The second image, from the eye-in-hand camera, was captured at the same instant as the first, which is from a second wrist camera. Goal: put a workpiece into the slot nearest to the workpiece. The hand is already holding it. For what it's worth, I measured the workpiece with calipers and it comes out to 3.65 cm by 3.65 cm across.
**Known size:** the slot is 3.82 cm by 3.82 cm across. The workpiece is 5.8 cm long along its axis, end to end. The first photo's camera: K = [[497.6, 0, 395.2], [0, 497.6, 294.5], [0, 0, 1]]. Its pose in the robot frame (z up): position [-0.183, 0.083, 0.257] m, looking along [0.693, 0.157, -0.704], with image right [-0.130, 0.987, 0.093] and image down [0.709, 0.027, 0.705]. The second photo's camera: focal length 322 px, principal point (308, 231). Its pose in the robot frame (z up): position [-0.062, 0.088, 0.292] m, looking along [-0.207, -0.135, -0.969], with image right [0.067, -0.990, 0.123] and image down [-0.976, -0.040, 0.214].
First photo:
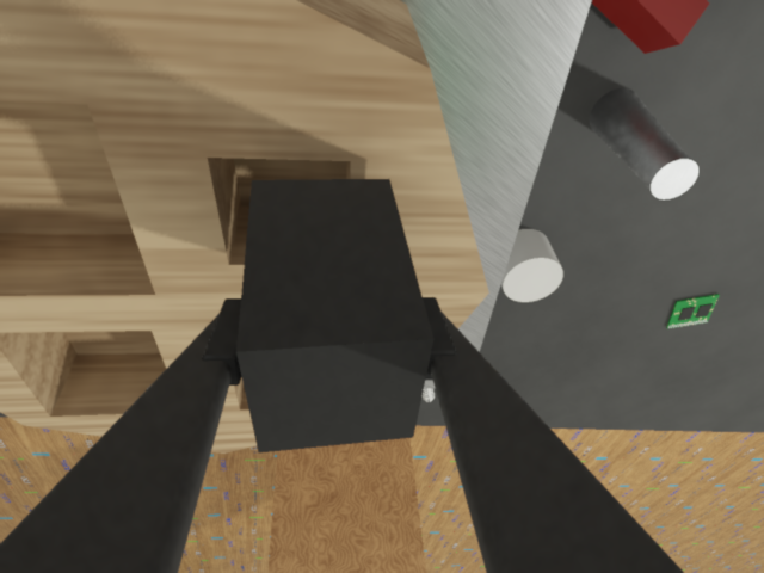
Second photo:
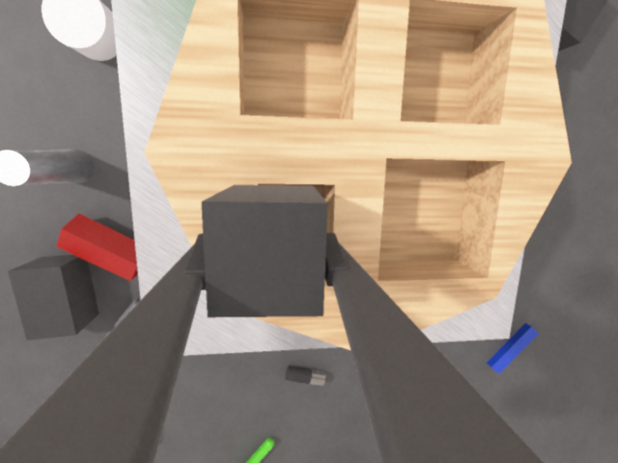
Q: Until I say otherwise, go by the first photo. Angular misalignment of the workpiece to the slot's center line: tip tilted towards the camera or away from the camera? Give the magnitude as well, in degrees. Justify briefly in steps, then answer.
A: Tip at (323, 234)
50 mm back along its center line: (335, 371)
If it were straight, that would be at (321, 373)
The difference has a component of 2.3 px towards the camera
At about 2.73 px/mm, that's 2.3 / 2.73 = 0.8 mm
Its back end leans asin(0.8 / 50) = 1° that way, so its tip points away from the camera
Answer: Away, 1°
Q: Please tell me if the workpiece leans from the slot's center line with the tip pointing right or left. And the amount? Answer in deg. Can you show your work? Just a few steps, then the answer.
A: Tip at (323, 234)
50 mm back along its center line: (335, 371)
If it were straight, that would be at (321, 373)
The difference has a component of 13.8 px right
At about 4.53 px/mm, that's 13.8 / 4.53 = 3.0 mm
Its back end leans asin(3.0 / 50) = 3° that way, so its tip points left
Answer: Left, 3°
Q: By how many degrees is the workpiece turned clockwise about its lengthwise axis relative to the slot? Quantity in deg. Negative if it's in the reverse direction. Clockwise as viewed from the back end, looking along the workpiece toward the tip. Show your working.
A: Across its tip, its midline runs from (259, 236) to (385, 232)
Matched to the slot, that would run from (259, 236) to (385, 232)
So it's rolled about 0°
Answer: 0
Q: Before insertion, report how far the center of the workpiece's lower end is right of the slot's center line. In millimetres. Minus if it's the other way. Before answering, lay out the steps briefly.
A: Tip at (323, 234), slot at (285, 216)
Gap along the axis ≈ 7.2 mm
Pushed straight in, it lands at (323, 219)
Its miss has a component of 38.7 px right
Scale that way ≈ 3.39 px/mm
Offset = 38.7 / 3.39 = 11.4 mm
Answer: 11.4
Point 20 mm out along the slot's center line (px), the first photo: (280, 260)
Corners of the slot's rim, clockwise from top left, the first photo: (207, 157), (350, 161), (348, 265), (228, 264)
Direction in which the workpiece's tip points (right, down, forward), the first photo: [-0.16, -0.69, 0.70]
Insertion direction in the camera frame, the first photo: [-0.09, -0.70, 0.70]
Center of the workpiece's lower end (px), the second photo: (274, 223)
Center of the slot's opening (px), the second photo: (296, 222)
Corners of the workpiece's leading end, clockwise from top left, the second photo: (234, 184), (313, 185), (311, 260), (236, 260)
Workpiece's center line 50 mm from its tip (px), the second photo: (267, 254)
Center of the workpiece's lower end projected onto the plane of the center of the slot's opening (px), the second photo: (273, 220)
